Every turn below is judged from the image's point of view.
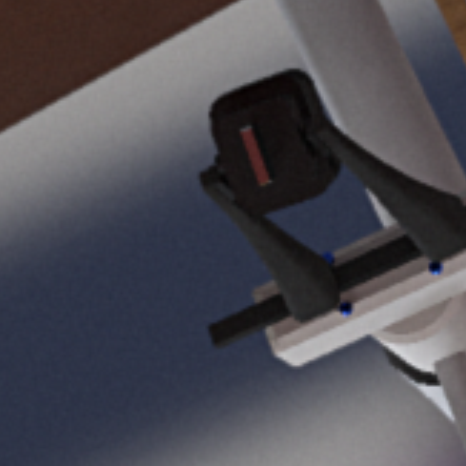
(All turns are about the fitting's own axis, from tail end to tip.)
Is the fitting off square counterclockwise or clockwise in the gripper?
Clockwise
